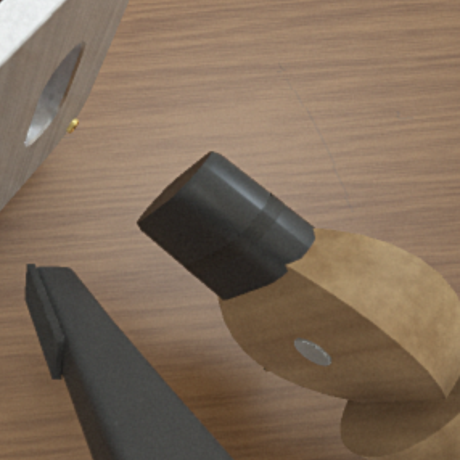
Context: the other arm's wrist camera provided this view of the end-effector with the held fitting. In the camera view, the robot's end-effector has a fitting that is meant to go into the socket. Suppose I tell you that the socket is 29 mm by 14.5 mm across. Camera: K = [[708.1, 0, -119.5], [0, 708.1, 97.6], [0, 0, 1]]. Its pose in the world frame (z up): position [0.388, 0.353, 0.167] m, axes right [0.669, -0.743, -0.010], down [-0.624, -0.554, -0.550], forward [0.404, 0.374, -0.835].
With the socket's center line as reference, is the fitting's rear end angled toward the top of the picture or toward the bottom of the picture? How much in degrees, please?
Down, 6°

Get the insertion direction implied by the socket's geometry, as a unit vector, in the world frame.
[0.00, 1.00, 0.00]

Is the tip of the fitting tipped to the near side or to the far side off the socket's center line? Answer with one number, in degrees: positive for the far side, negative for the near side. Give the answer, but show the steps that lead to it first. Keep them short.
If it were straight, the fitting would be seen about 90° from end-on
It's seen about 95° from end-on
Its rear end leans 95 - 90 = 5° to the far side, so its tip points to the near side
Answer: -5

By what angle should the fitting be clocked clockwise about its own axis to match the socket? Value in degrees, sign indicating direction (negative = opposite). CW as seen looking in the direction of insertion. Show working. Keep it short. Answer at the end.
Across its tip, its midline runs from [152, 212] to [191, 166]
Matched to the socket, that would run from [153, 211] to [189, 167]
So it's rolled about 5° counterclockwise
Answer: 5

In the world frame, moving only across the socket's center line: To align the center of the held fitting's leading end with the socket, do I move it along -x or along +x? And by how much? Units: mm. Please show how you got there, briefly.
Move toward the bottom of the picture ≈ -2.2 mm, along [-0.83, 0.00, -0.56]
Move to the far side ≈ -7.3 mm, along [0.56, 0.00, -0.83]
x: -2.2 × -0.83 + -7.3 × 0.56 = -2.3 mm
Answer: -x, 2.3 mm

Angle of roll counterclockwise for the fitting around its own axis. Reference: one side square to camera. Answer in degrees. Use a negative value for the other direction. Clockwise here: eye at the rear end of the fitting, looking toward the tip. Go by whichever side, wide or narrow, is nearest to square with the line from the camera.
-29

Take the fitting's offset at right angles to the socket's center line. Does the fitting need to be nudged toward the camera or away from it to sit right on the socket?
Toward it

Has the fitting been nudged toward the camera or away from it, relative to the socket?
Away from it

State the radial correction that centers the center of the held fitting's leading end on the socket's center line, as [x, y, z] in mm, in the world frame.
[-2.2, 0.0, 7.3]
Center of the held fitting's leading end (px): [171, 189]
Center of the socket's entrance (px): [54, 96]
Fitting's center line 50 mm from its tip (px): [407, 381]
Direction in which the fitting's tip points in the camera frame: [-0.71, -0.64, 0.28]
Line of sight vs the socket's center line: 79°
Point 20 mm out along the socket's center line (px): [142, 155]
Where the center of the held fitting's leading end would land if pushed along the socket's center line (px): [53, 109]
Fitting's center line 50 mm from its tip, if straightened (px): [436, 366]
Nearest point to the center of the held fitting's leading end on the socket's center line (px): [179, 179]
